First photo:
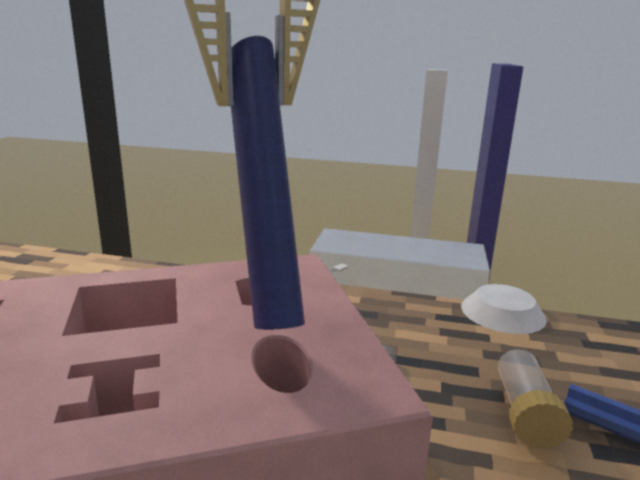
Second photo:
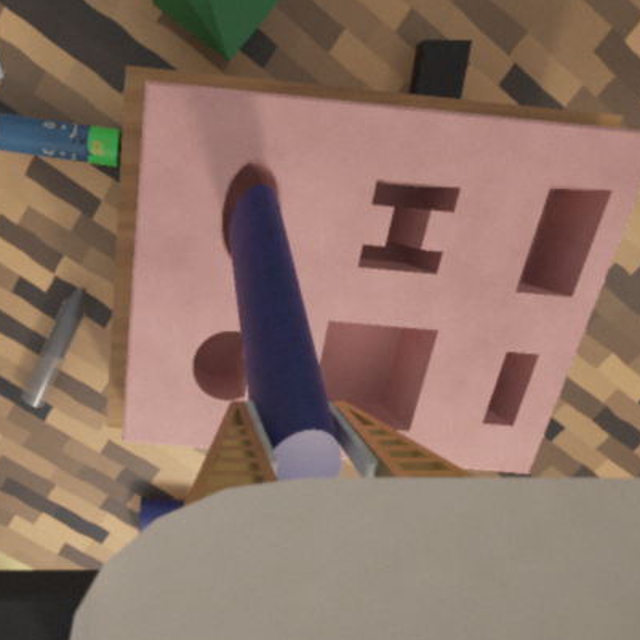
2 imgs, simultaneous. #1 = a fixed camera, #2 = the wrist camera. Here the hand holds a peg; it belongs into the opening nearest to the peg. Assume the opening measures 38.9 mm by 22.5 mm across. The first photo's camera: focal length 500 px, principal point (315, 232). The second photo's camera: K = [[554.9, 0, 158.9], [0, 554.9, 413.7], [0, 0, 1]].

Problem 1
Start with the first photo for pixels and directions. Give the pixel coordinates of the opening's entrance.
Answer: (281, 361)
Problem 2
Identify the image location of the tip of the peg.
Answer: (279, 325)
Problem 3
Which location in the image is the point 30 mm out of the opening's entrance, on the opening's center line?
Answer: (281, 295)
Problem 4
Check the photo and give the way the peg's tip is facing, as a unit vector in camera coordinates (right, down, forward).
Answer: [0.12, 0.99, -0.08]
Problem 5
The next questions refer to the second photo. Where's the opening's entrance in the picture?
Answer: (250, 214)
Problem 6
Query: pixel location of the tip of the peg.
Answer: (254, 229)
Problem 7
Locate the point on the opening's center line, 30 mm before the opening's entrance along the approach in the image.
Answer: (263, 218)
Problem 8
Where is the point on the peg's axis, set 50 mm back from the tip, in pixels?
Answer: (269, 311)
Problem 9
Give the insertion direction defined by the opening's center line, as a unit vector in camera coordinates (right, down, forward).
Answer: [0.00, -0.39, 0.92]
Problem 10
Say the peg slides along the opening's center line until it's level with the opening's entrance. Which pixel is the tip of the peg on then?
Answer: (249, 226)
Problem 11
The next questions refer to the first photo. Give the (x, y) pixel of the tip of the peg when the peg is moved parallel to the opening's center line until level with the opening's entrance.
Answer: (278, 354)
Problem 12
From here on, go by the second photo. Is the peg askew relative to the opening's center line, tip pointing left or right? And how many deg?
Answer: right, 1°
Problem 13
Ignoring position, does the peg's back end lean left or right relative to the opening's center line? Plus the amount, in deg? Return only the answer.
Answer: left, 1°
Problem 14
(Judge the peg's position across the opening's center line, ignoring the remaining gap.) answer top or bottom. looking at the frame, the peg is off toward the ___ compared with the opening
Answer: bottom
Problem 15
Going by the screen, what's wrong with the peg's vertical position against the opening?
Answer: It's low
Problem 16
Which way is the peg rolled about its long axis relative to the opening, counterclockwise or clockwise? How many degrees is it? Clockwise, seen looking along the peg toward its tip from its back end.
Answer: counterclockwise, 5°
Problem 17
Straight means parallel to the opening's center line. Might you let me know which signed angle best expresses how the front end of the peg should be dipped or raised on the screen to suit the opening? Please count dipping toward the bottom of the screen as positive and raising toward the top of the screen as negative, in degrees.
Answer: +26°
